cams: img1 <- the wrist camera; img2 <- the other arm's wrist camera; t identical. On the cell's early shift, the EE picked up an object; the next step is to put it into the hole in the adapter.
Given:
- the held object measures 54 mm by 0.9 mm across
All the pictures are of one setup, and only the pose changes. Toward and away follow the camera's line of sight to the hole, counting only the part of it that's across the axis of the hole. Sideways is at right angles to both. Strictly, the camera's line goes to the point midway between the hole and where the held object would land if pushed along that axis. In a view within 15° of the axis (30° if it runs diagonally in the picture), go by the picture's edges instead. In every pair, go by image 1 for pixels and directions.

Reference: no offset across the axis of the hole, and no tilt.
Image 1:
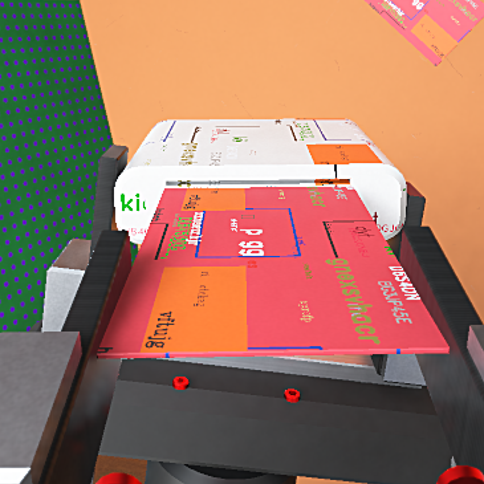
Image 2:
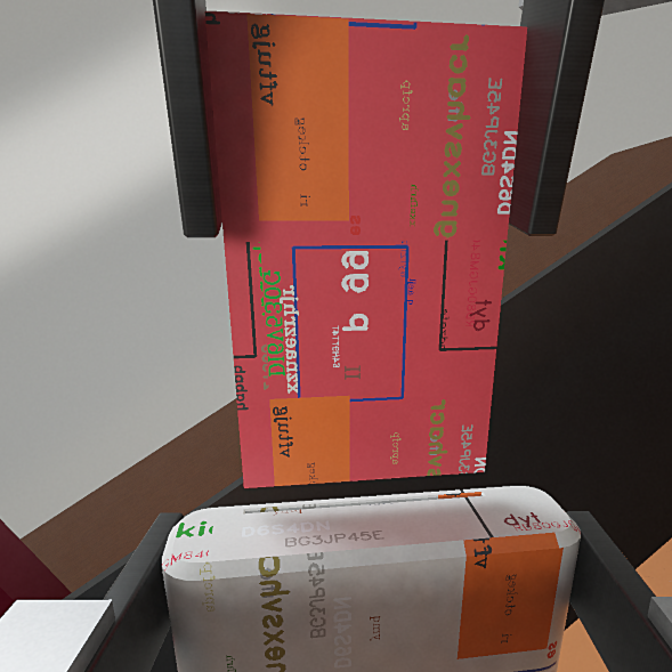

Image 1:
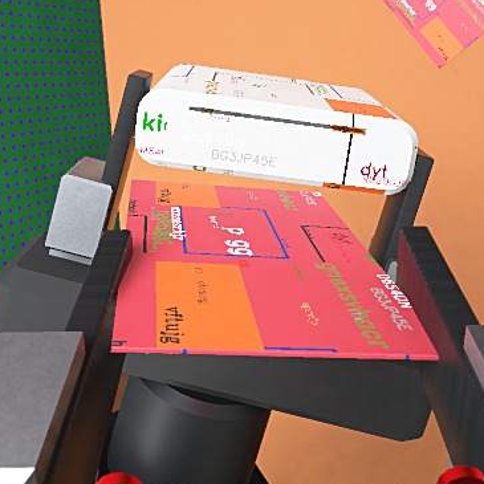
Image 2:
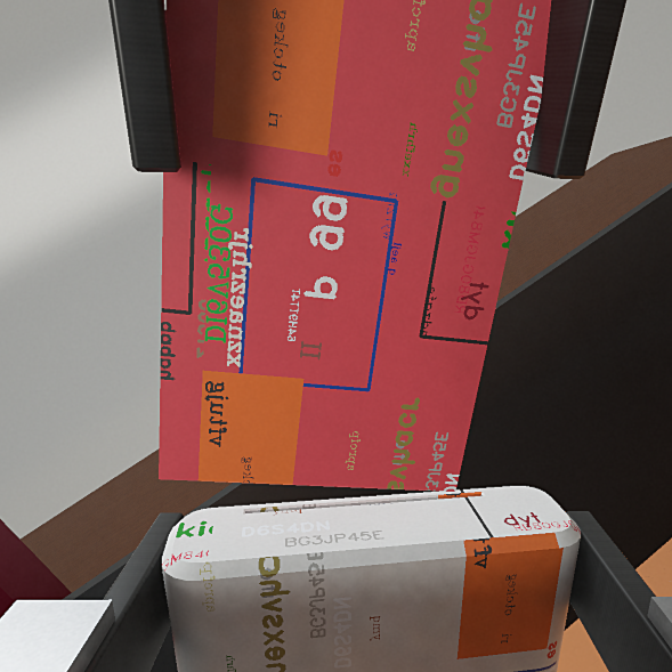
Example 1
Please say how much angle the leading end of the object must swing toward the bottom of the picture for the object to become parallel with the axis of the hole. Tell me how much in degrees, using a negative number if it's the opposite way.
1
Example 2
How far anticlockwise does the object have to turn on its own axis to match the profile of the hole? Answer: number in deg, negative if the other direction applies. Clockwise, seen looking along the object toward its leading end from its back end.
-1
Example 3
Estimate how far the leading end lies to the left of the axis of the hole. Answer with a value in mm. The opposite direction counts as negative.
15
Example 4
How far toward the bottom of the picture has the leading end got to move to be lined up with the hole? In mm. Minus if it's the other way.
-16
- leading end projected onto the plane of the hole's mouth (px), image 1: (228, 172)
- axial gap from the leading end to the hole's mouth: 15 mm

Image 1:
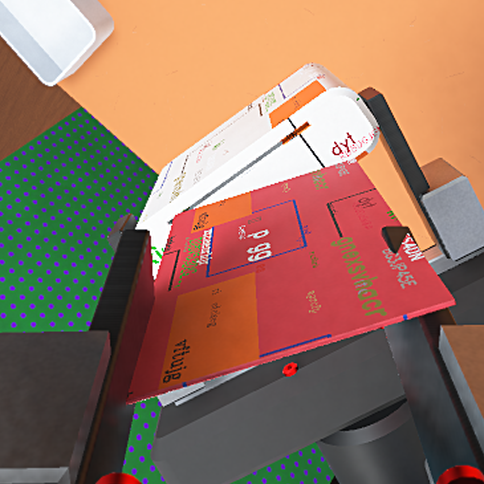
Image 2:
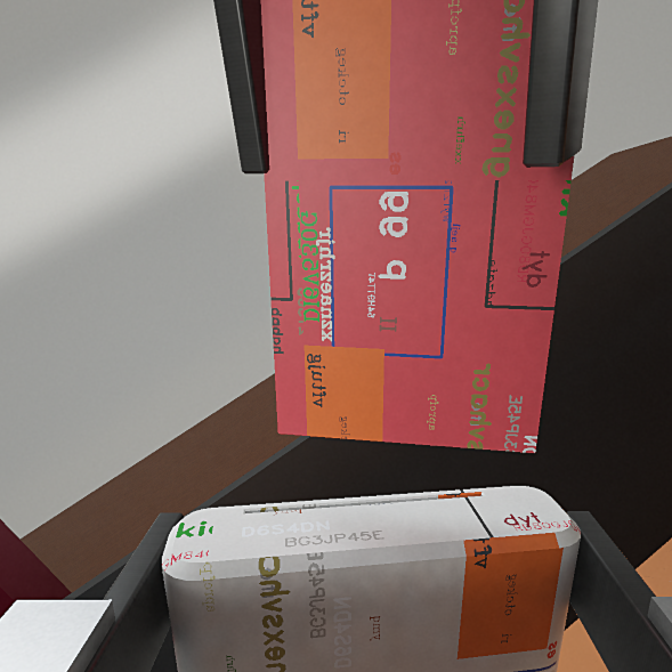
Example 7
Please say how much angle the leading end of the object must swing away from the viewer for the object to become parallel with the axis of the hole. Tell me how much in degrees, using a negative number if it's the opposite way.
0
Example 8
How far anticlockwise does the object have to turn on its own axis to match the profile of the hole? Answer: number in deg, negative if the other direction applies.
19
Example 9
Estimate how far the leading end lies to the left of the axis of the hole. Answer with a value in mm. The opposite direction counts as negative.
-8
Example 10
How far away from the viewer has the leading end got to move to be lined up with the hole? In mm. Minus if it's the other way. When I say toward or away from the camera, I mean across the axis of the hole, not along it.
0
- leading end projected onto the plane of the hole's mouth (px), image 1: (262, 172)
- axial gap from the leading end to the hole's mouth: 16 mm

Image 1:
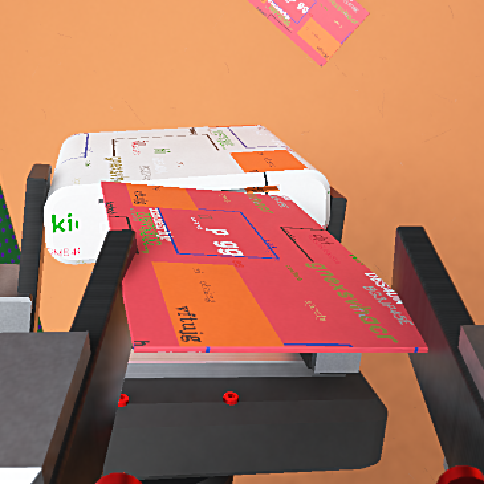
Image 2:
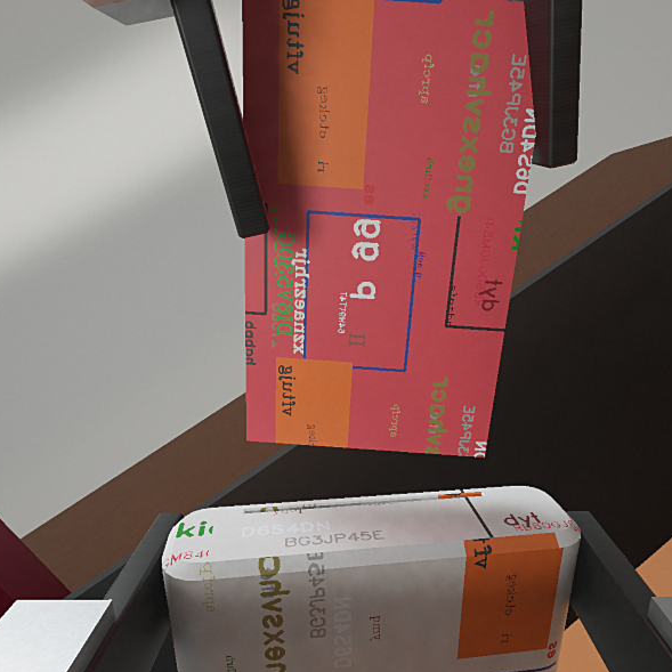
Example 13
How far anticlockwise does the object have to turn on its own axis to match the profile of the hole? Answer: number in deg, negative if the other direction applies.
10
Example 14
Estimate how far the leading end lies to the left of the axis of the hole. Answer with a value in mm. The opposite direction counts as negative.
-2
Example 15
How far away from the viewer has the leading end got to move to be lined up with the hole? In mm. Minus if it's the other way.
4
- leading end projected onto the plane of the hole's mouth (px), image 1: (192, 179)
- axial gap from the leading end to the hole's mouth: 11 mm

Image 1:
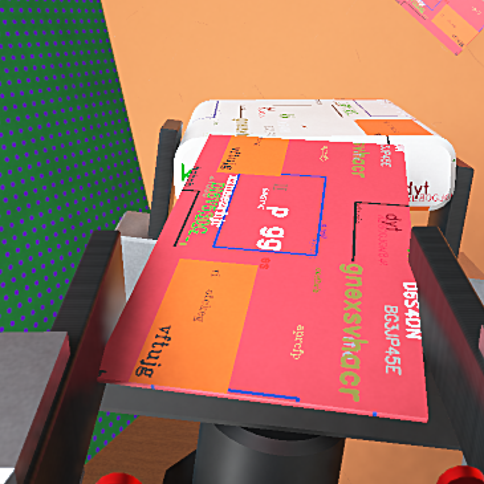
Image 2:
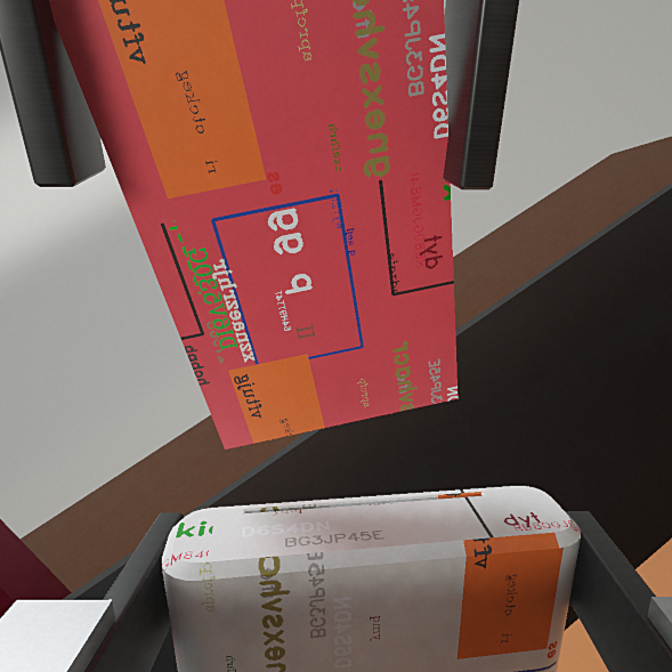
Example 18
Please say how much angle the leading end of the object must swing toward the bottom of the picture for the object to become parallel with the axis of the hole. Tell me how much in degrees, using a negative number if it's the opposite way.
16
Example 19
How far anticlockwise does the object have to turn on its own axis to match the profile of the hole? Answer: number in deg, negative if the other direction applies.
0
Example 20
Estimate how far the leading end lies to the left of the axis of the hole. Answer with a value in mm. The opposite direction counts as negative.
5
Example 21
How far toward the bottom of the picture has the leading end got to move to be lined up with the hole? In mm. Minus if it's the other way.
8
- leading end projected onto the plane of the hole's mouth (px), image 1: (299, 128)
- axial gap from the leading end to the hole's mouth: 16 mm
